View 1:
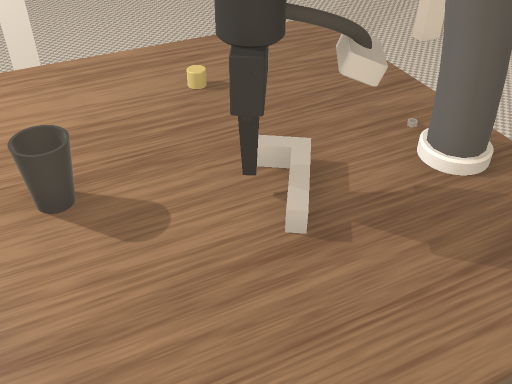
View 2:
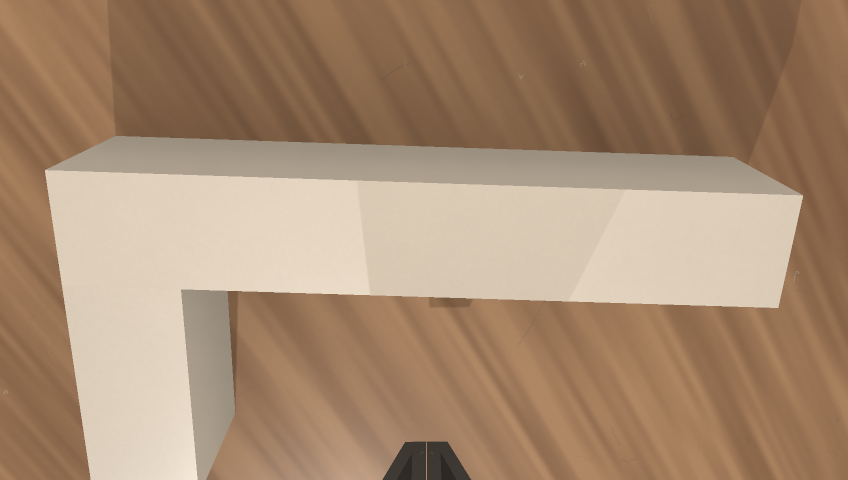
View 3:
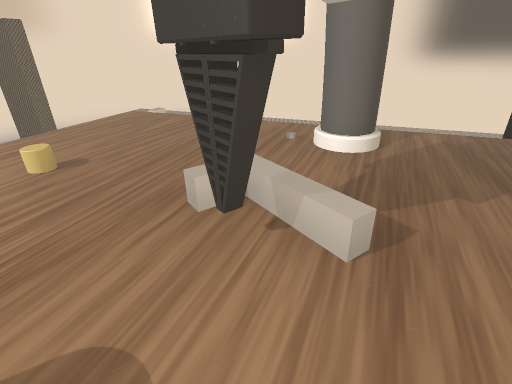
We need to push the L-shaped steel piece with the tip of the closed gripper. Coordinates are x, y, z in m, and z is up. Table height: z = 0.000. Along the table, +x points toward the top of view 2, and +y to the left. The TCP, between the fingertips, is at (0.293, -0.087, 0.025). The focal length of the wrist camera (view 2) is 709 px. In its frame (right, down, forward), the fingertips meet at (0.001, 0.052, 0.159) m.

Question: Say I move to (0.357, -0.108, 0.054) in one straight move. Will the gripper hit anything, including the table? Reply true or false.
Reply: false
